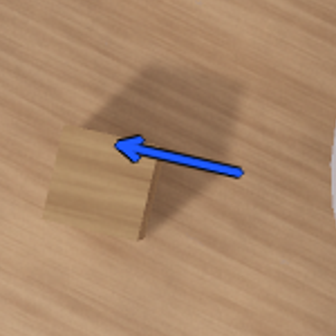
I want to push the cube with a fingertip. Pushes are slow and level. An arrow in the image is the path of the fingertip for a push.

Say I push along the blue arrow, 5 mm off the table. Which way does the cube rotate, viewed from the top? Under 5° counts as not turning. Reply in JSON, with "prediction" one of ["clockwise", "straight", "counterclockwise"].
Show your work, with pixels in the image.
The push goes from (238, 172) to (120, 145).
In the image, it goes mostly left.
The center of mass is at (106, 183).
The push's line passes above the center of mass.
Pushing left, above the center of mass, turns it counterclockwise.
Answer: {"prediction": "counterclockwise"}
